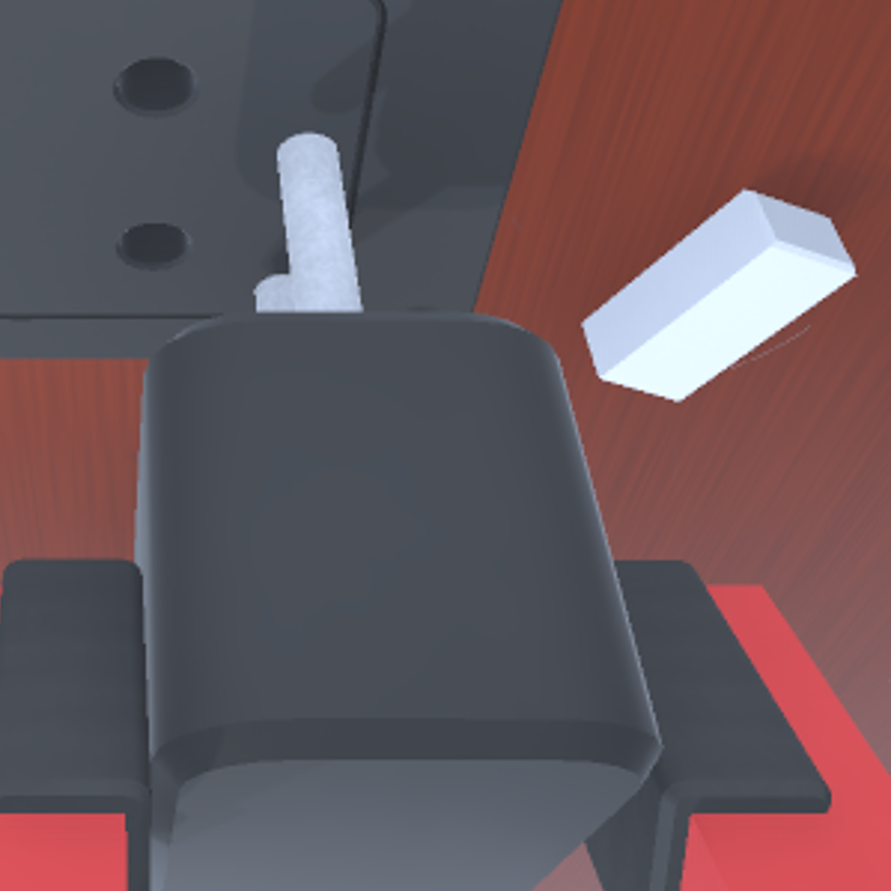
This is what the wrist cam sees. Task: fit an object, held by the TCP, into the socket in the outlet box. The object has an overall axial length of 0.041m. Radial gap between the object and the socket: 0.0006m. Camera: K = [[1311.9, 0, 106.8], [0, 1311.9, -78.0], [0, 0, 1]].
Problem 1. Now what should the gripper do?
Swing the object's back end 4° to the near side, pivoting on its tip. Shift the object 10.3 mm left and 4.7 mm to the near side. Then slide it straight in.
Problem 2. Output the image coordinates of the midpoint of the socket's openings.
(155, 172)
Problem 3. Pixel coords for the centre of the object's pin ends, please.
(292, 220)
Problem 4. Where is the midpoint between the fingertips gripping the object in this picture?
(344, 648)
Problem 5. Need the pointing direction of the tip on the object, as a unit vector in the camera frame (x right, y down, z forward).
[0.00, -0.69, 0.72]
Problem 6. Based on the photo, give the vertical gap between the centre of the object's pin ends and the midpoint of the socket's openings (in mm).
1.8 mm
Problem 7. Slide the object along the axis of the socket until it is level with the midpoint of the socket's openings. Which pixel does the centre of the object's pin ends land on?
(290, 202)
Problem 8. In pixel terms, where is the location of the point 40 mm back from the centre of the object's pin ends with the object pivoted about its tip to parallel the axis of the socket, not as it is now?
(368, 815)
